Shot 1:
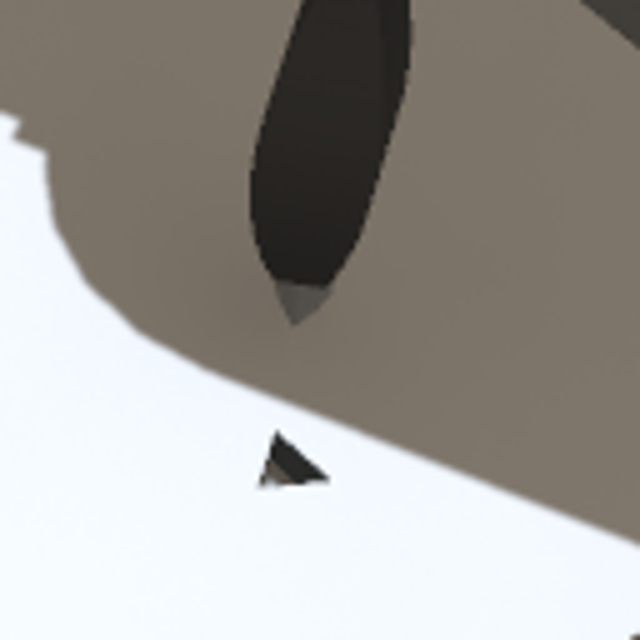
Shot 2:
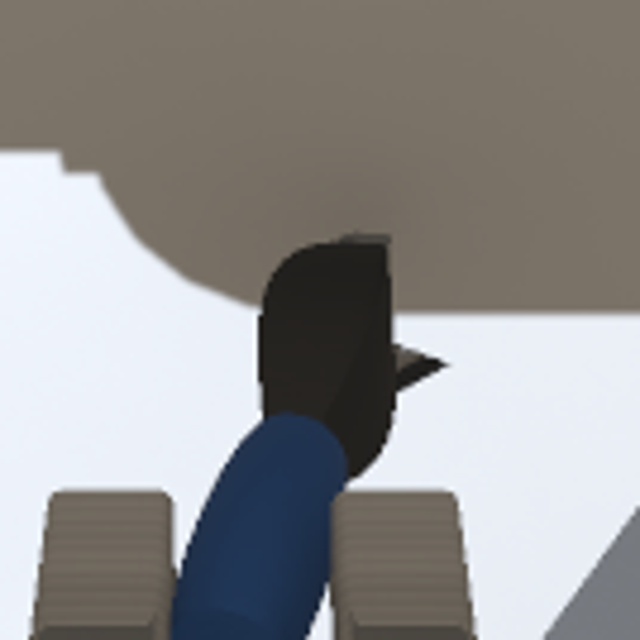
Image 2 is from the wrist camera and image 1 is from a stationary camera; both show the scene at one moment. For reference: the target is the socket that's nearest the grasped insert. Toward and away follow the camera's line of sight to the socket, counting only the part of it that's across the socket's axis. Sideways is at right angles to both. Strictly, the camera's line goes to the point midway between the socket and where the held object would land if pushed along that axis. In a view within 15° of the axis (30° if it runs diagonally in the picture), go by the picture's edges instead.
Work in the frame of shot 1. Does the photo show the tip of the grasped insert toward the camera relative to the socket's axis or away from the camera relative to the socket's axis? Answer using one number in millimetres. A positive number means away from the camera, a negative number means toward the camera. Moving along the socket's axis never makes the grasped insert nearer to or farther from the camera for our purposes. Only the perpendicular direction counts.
14.7
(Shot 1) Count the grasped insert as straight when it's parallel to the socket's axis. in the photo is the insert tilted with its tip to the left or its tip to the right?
right
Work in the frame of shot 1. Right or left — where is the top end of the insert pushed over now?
It is pushed over to the left.
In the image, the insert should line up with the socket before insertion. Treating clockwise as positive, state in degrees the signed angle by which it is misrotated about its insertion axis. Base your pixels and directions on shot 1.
-30°
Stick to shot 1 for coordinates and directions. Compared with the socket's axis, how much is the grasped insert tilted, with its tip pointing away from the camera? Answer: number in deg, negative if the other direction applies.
-6
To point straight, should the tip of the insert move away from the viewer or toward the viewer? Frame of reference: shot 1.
away
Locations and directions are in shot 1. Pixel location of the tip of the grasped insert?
(296, 314)
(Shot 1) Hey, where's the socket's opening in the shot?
(288, 466)
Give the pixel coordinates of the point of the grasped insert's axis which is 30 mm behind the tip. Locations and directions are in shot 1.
(346, 25)
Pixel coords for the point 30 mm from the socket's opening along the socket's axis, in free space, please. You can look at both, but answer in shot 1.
(411, 234)
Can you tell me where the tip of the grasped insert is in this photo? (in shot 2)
(370, 241)
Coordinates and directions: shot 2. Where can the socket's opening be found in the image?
(412, 367)
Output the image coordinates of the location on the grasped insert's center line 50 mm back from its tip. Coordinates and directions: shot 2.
(253, 577)
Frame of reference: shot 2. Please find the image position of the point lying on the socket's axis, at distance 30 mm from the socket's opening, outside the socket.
(438, 592)
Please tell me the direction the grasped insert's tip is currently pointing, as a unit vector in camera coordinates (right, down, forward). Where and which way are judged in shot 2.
[0.22, -0.38, 0.90]
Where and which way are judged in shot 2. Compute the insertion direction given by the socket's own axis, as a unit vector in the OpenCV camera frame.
[0.00, -0.49, 0.87]
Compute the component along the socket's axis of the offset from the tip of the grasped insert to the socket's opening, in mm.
0.6 mm
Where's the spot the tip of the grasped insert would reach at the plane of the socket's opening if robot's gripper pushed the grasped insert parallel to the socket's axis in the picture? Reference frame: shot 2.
(369, 238)
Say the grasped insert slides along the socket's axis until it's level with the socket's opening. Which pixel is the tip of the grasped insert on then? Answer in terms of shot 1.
(294, 318)
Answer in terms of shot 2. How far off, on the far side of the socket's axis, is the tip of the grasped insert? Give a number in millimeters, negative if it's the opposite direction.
-15.3
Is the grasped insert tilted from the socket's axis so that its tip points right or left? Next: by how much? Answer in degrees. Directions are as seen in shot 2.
right, 12°
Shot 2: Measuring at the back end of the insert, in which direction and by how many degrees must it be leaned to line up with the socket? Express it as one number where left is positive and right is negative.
-12°
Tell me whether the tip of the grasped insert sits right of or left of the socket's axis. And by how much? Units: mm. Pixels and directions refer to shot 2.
left, 2.7 mm
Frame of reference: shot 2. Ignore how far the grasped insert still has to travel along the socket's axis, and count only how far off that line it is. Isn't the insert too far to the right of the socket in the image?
No
